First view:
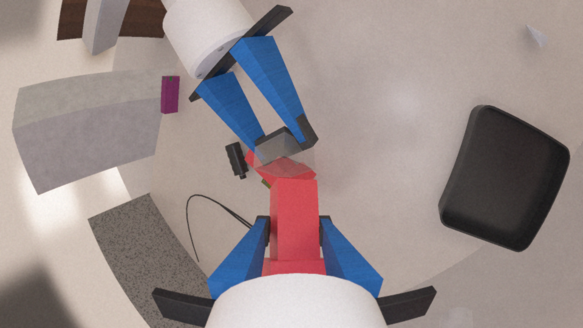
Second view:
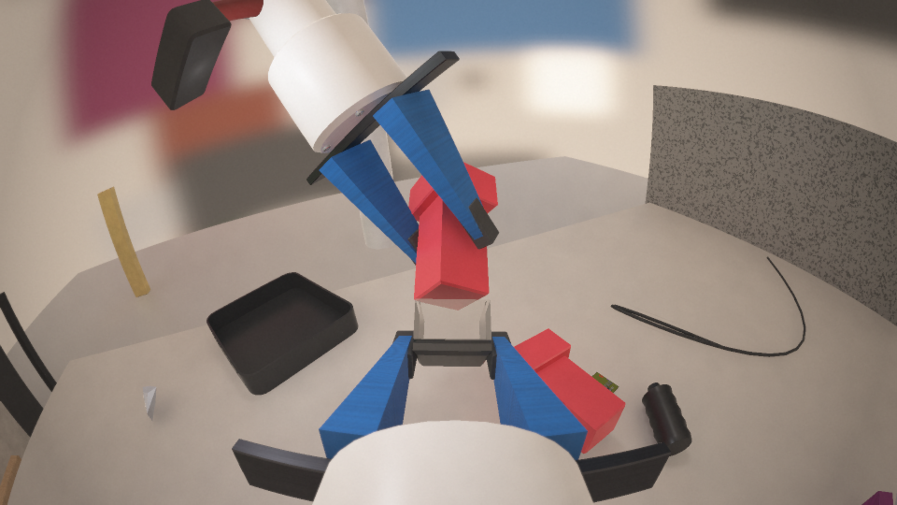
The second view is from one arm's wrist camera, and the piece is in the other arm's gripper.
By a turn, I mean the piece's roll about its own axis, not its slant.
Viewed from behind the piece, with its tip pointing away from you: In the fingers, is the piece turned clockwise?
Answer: Yes
